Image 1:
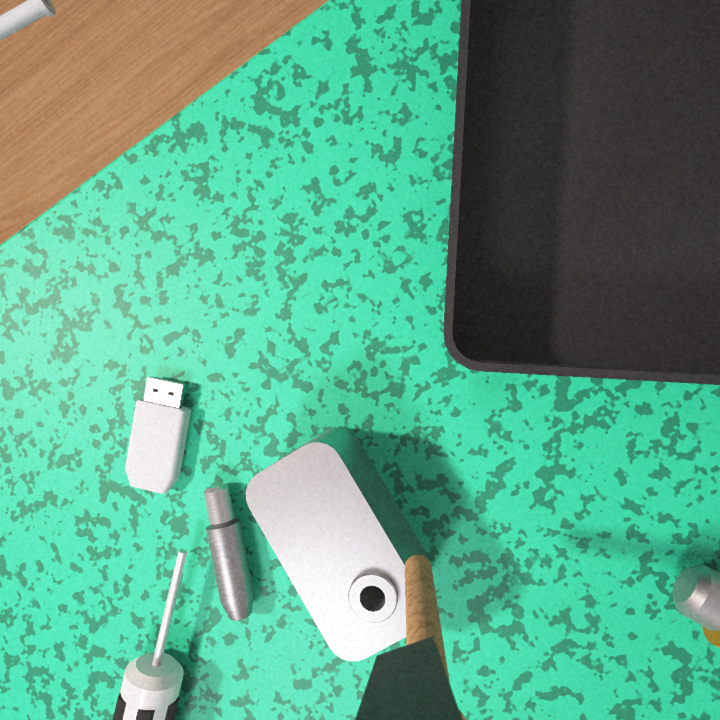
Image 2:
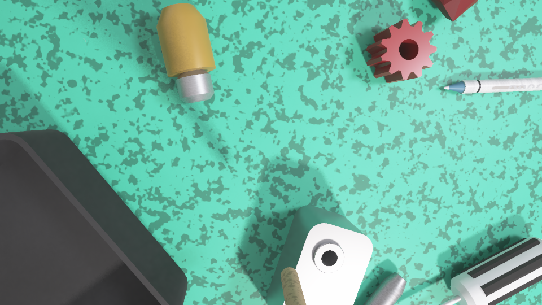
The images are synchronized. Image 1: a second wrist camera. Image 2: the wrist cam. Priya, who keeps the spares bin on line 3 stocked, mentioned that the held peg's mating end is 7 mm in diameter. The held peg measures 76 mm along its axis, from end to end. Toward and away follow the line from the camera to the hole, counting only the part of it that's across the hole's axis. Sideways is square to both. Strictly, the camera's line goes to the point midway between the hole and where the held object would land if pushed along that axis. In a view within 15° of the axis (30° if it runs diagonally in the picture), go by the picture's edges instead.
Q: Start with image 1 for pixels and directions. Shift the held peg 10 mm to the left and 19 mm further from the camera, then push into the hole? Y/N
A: No. Tilt the held peg's tail end 5° to the left and 3° further from the camera, pivoting on its tip. Then make that move, and push it straight in.
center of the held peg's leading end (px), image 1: (418, 568)
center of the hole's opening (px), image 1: (372, 598)
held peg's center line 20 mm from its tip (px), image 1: (421, 601)
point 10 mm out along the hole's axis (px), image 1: (367, 614)
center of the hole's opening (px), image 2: (329, 258)
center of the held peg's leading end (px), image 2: (289, 275)
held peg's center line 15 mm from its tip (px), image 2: (292, 291)
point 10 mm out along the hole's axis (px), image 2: (335, 267)
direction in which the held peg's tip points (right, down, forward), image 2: [-0.04, -0.06, 1.00]
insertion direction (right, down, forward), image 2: [-0.12, -0.11, 0.99]
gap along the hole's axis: 17 mm
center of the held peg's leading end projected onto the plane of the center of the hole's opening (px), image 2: (283, 259)
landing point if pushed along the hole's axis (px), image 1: (421, 545)
